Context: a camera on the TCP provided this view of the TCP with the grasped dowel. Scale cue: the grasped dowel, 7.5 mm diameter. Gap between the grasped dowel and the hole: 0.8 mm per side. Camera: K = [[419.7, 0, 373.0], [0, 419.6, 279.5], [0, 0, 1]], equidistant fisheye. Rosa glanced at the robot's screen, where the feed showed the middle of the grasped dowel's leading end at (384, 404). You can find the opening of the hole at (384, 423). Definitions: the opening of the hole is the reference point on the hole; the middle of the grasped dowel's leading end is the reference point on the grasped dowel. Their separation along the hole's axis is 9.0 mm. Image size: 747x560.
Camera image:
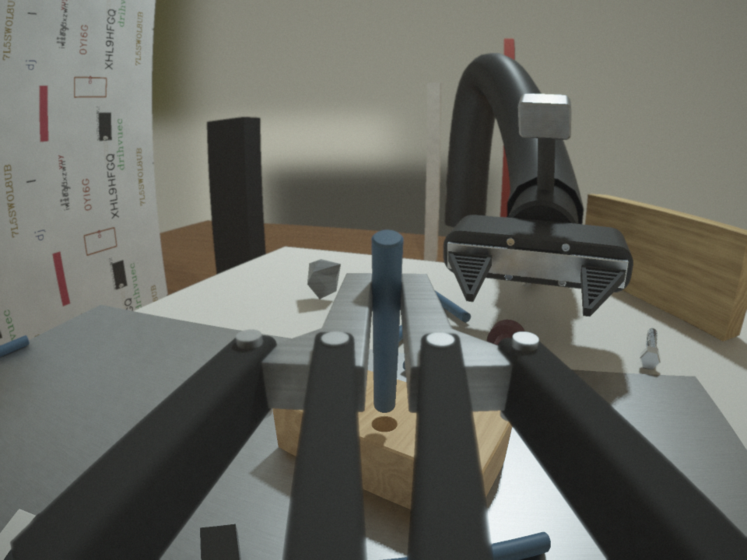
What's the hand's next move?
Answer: Swing the grasped dowel's upper end 21° away from the camera, pivoting on its bottom. Shift the grasped dowel 1 mm away from the camera. Then guide it straight in.

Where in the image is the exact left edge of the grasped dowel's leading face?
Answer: (375, 404)

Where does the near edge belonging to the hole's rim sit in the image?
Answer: (384, 431)

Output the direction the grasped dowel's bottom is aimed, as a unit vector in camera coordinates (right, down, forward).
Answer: [0.01, 0.78, 0.63]

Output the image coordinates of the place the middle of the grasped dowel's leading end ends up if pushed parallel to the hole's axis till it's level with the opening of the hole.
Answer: (384, 425)

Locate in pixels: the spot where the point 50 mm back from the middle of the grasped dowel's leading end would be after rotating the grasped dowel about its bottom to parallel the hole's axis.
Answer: (386, 264)
